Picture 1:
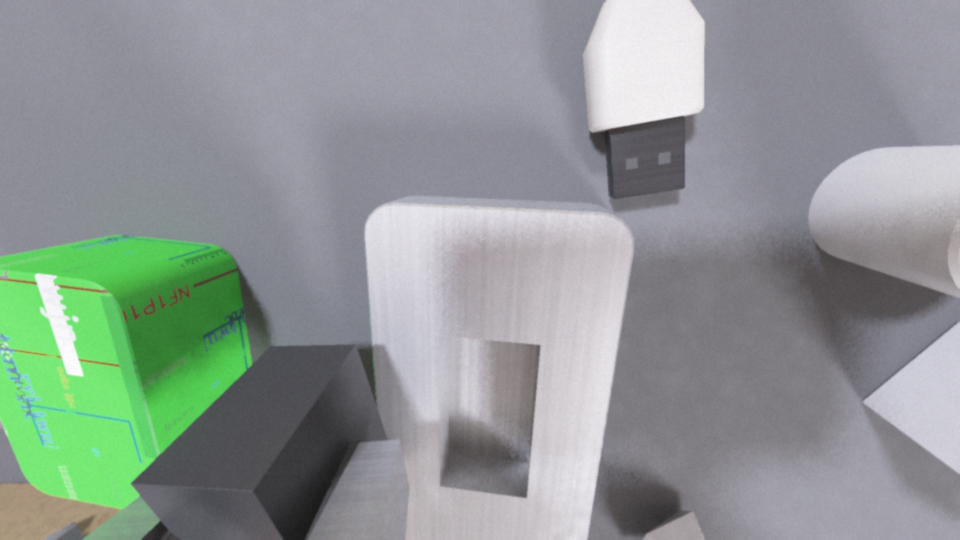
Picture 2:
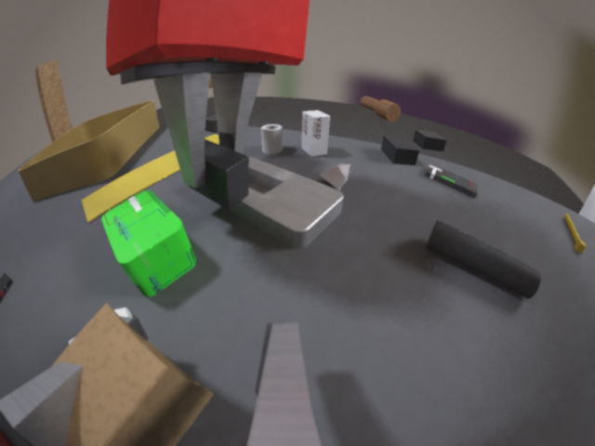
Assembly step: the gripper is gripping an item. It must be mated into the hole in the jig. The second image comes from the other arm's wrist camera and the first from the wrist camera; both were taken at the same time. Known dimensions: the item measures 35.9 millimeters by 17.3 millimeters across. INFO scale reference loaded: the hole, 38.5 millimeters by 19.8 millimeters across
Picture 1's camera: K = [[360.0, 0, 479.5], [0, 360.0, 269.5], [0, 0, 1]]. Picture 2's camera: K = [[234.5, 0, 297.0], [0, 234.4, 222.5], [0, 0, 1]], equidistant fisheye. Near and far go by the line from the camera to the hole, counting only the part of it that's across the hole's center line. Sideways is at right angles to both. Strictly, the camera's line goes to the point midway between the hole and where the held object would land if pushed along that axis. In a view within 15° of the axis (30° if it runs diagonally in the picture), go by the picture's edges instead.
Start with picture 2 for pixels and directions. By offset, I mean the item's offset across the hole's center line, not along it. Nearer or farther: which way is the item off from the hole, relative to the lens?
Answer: Nearer
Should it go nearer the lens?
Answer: No
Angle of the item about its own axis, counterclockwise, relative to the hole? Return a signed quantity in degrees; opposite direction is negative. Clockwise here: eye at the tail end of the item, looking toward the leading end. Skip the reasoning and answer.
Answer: 7.7
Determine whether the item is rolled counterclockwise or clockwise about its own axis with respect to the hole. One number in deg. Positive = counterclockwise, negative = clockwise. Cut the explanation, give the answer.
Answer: 7.7
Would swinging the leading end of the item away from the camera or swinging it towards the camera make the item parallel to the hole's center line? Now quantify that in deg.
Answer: Towards, 7.2°
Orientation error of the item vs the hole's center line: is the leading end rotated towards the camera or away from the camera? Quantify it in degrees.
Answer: Away, 7.2°
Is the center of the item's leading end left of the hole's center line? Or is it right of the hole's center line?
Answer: Left
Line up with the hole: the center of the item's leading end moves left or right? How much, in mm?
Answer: Right, 24.8 mm
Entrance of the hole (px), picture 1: (485,422)
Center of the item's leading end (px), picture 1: (340,415)
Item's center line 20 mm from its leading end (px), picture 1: (279,518)
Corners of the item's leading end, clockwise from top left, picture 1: (271,345), (355,344), (399,474), (329,471)
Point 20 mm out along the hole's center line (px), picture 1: (470,511)
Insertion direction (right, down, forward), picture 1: [0.13, -0.30, 0.95]
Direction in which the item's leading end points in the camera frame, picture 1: [0.13, -0.44, 0.89]
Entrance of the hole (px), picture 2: (253,178)
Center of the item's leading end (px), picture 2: (217,190)
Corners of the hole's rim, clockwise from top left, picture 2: (225,176), (246,166), (284,181), (263,194)
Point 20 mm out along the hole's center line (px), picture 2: (251,152)
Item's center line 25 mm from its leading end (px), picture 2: (214,155)
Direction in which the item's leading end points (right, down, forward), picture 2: [-0.14, 0.69, 0.71]
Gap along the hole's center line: 4.8 mm
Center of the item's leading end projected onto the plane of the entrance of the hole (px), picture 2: (218,197)
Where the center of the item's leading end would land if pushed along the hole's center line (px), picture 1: (351,400)
